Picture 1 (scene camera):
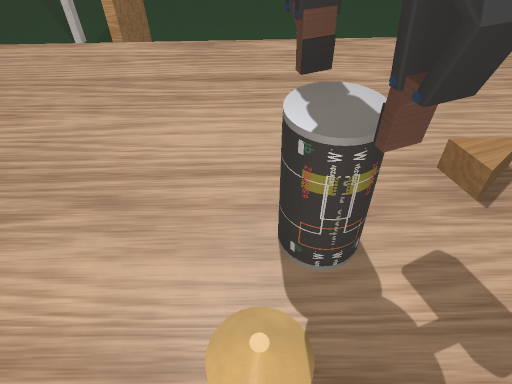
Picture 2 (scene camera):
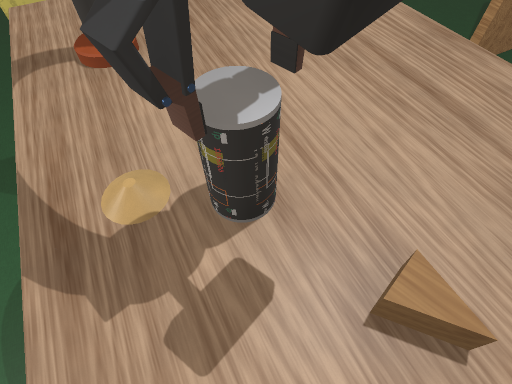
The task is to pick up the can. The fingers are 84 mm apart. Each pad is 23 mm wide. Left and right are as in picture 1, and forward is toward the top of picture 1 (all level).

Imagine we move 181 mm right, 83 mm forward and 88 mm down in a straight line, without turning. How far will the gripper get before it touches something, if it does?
All the way
